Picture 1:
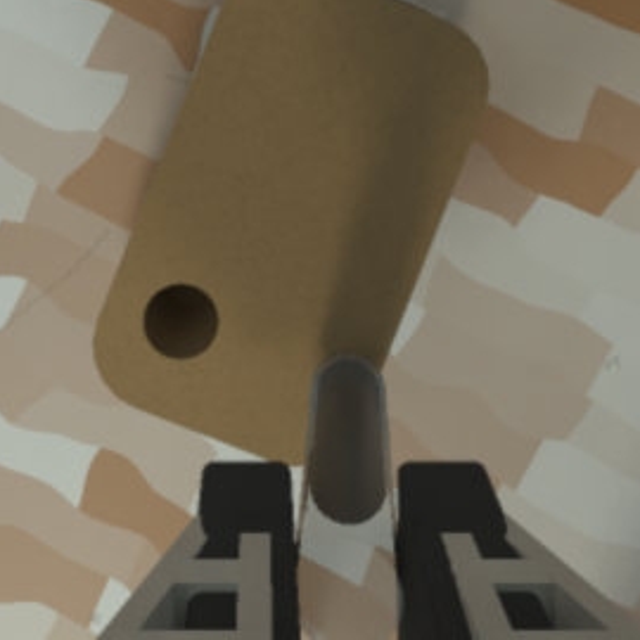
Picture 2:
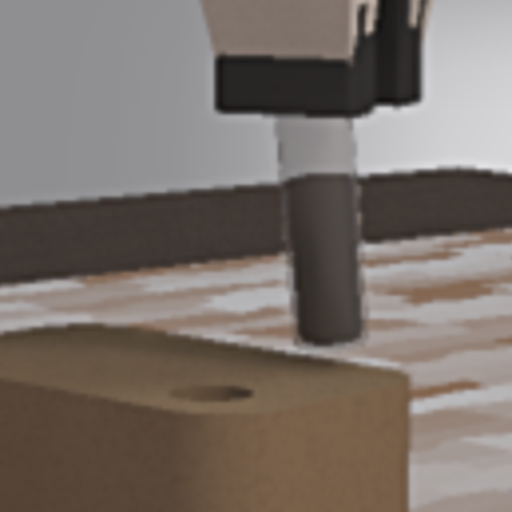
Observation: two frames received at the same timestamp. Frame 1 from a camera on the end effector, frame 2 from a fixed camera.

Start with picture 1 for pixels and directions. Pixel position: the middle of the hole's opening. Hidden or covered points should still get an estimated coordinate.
(180, 321)
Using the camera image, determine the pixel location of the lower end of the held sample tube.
(348, 386)
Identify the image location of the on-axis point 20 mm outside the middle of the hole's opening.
(165, 394)
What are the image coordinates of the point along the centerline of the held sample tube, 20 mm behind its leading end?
(347, 466)
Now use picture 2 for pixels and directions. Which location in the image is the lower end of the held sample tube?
(331, 343)
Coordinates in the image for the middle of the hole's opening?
(211, 393)
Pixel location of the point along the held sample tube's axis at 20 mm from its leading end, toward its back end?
(320, 205)
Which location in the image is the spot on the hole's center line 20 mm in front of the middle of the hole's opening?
(211, 245)
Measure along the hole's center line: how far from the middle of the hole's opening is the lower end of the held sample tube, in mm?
3 mm
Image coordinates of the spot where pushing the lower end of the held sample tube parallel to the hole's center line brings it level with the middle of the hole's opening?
(331, 366)
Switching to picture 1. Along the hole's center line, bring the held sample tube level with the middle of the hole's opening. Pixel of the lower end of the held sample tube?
(346, 374)
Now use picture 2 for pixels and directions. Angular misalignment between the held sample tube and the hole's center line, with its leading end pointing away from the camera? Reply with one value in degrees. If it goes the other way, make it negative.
5
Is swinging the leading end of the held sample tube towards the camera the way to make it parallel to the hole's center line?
yes
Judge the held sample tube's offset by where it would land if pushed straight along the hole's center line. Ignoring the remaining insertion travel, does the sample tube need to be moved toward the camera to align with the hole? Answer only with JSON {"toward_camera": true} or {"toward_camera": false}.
{"toward_camera": true}
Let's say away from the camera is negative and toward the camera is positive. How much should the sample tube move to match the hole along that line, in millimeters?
+20 mm
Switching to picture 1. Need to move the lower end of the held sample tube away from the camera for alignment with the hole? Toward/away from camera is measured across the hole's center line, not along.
no
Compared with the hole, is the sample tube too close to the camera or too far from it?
Too far
